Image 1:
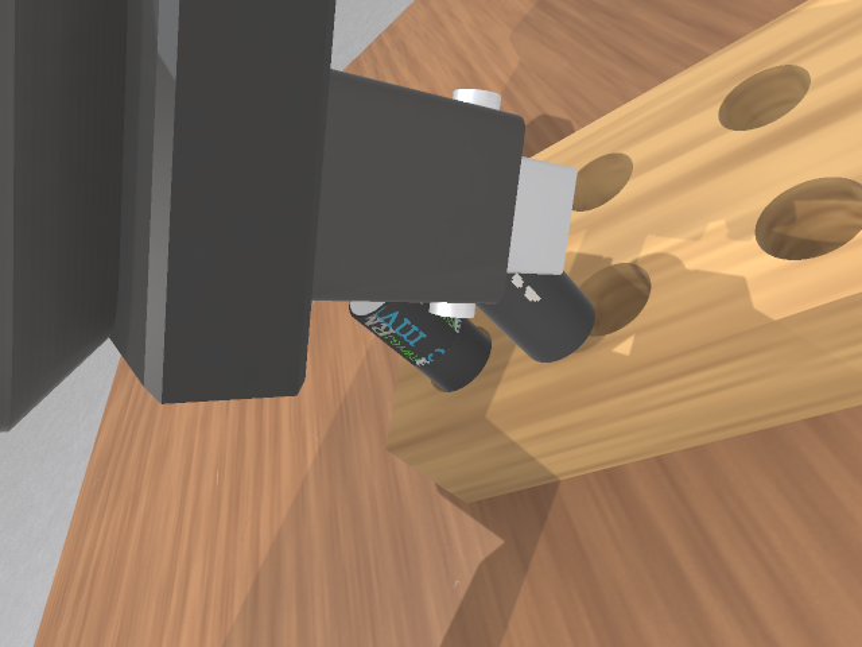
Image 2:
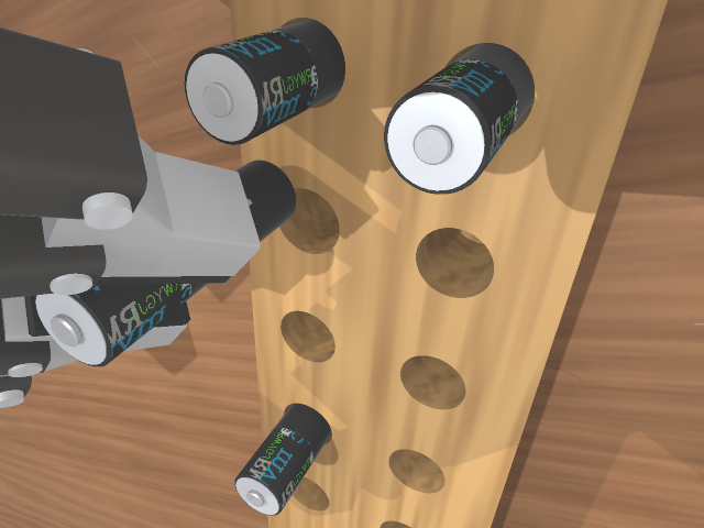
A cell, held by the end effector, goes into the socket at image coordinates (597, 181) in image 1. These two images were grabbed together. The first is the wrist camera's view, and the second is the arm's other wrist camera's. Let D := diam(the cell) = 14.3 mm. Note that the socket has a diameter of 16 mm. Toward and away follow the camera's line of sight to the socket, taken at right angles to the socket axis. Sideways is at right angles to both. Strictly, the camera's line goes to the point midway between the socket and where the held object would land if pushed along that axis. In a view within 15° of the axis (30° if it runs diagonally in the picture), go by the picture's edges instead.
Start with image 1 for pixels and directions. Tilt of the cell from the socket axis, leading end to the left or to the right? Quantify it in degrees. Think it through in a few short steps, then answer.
Leading end at (559, 328)
10 mm back along its center line: (527, 296)
If it were straight, that would be at (527, 296)
The difference has a component of 0.0 px to the right
At about 6.05 px/mm, that's 0.0 / 6.05 = 0.0 mm
Its rear end leans asin(0.0 / 10) = 0° that way
=> 0°
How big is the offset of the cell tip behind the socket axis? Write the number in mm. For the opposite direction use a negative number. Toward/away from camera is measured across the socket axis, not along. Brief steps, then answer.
Image 1: leading end at (559, 328), socket at (597, 181)
Image 2: leading end at (267, 192), socket at (453, 264)
Let g be the gap along the axis, d the offset away from image 1's camera, and s the offset to the right in image 1
s ≈ -22.8 mm
In image 1 it looks -16.6 mm out along the axis: 0.83 g + 0.56 d + 0.05 s = -16.6
In image 2 it looks 6.6 mm out along the axis: 0.56 g - 0.54 d + 0.63 s = 6.6
Solving: g = 4.5 mm, d = -34.2 mm
=> -34.2
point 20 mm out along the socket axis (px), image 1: (547, 113)
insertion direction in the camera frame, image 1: [0.63, 0.55, 0.55]
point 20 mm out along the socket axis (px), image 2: (419, 320)
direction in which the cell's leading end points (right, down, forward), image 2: [0.44, -0.49, 0.76]
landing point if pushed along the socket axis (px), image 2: (279, 184)
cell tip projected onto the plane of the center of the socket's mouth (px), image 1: (572, 342)
